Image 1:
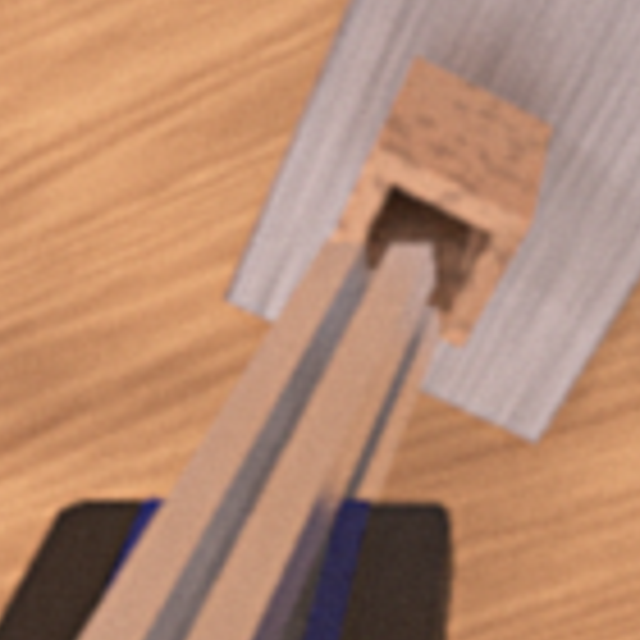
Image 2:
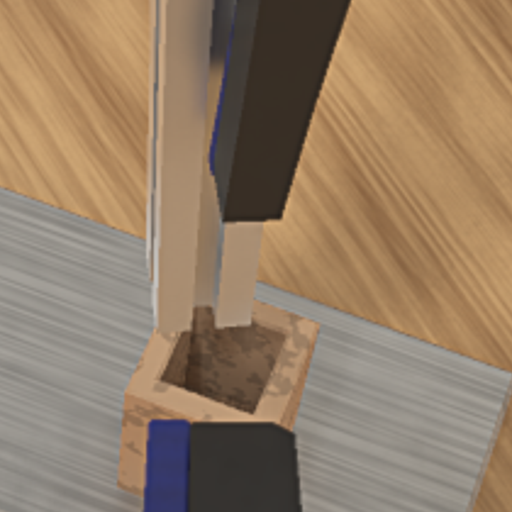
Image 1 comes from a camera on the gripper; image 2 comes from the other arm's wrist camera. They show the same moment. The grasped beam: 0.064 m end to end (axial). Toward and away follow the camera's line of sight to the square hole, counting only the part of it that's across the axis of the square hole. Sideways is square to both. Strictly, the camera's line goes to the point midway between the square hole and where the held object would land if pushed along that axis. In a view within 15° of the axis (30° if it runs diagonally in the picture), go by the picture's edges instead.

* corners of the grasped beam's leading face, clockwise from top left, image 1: (324,240), (431,245), (439,341), (336,337)
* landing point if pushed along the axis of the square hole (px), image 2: (187,362)
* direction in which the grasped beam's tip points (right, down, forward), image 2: [-0.03, 0.45, 0.89]
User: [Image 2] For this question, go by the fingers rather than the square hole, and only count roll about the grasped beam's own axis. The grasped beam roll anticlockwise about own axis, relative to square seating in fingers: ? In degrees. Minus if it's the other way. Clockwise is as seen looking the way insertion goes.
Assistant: 0
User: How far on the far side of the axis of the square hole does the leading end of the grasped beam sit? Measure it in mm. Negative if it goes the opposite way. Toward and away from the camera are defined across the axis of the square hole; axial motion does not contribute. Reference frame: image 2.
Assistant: -1.7
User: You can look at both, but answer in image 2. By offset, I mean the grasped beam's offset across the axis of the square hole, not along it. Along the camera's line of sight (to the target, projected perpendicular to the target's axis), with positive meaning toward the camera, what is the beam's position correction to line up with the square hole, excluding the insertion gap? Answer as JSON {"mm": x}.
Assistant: {"mm": -1.7}
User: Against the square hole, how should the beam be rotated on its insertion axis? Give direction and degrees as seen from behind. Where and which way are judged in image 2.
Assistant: Clockwise 28°
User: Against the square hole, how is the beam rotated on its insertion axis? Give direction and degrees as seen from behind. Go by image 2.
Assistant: Anticlockwise 28°
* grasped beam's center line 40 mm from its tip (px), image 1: (254,551)
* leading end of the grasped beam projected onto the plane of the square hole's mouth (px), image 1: (411,215)
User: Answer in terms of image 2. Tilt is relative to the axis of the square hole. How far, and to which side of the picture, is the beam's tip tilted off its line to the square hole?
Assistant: 2° to the right
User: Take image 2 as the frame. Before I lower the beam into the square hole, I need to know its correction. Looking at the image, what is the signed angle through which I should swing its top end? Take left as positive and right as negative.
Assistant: -2°
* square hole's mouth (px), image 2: (224,355)
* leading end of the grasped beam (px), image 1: (382,292)
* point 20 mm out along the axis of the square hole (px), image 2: (240,260)
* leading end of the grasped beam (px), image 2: (197,288)
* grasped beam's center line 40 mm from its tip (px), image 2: (213,61)
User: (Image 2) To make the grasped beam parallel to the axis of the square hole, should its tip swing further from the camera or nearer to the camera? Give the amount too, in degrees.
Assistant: nearer, 3°
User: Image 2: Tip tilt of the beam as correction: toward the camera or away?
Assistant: As correction, the tip should be tilted 3° toward the camera.
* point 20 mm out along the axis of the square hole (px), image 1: (386,354)
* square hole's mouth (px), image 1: (420,253)
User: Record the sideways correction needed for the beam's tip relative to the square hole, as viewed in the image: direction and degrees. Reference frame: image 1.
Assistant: Left, 3°
